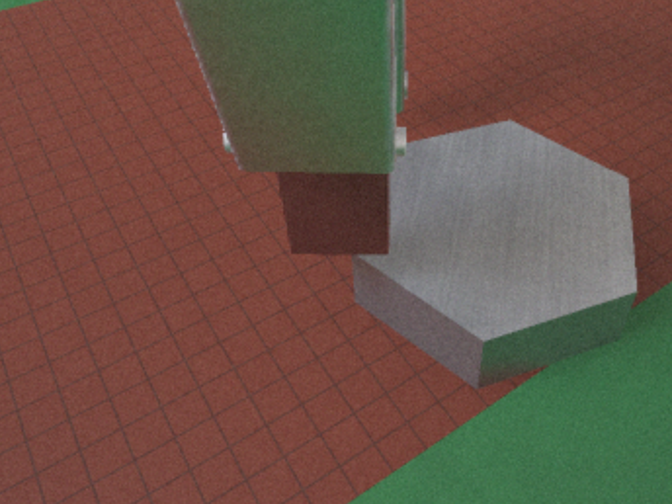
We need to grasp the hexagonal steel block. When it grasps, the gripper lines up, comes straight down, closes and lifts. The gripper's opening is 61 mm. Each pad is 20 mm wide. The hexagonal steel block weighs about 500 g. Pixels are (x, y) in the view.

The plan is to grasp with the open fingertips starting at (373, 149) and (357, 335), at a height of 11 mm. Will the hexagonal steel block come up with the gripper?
No.
